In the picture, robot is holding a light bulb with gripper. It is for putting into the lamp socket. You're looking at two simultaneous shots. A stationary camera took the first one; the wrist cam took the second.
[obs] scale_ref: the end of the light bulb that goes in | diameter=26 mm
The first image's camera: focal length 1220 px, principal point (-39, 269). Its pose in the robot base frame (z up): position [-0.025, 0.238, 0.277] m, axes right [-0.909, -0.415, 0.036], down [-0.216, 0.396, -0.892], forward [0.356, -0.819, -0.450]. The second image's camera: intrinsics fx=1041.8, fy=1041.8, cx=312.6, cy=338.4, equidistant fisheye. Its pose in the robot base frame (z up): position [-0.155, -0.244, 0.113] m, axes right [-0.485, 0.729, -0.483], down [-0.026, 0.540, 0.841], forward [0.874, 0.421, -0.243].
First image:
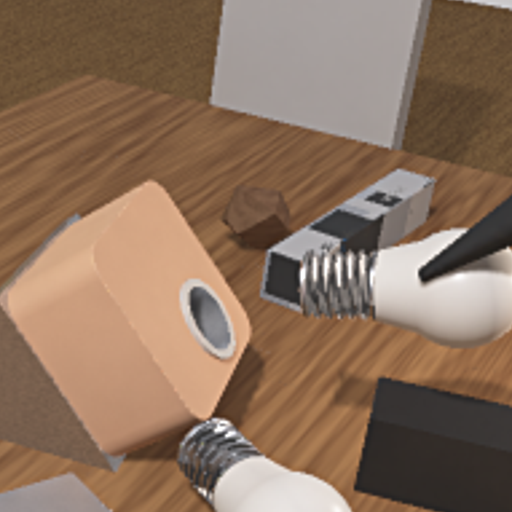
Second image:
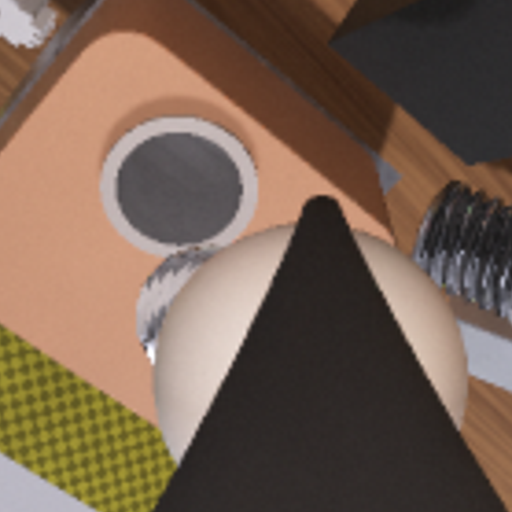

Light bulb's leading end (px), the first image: (305, 283)
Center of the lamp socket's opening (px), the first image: (209, 317)
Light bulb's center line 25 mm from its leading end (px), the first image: (376, 286)
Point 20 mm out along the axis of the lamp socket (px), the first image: (252, 297)
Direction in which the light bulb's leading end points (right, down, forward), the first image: [-0.90, -0.03, 0.43]
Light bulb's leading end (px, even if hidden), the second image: (202, 314)
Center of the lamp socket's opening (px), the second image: (178, 190)
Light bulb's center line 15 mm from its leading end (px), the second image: (226, 328)
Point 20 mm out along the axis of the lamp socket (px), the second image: (173, 235)
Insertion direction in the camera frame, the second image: [-0.06, -0.57, 0.82]
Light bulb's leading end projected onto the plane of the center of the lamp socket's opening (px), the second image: (209, 204)
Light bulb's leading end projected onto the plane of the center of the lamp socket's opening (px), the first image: (207, 329)
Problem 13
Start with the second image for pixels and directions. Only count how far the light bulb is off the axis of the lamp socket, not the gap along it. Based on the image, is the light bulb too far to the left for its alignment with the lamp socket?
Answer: No
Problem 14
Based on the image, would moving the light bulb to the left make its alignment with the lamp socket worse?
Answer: No
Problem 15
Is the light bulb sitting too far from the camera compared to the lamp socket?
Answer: Yes
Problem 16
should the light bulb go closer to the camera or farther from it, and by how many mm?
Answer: closer to the camera, 3 mm
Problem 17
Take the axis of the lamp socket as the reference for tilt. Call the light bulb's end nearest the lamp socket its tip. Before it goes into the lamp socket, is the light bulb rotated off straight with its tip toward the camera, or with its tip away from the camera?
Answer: It's rotated with its tip away from the camera.
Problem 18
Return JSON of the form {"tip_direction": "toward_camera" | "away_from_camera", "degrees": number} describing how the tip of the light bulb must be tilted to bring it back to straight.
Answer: {"tip_direction": "toward_camera", "degrees": 25}
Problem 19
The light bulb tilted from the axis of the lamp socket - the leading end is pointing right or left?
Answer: Left
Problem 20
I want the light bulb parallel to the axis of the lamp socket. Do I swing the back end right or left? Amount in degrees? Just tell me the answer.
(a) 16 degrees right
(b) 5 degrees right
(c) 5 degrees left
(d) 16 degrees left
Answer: d
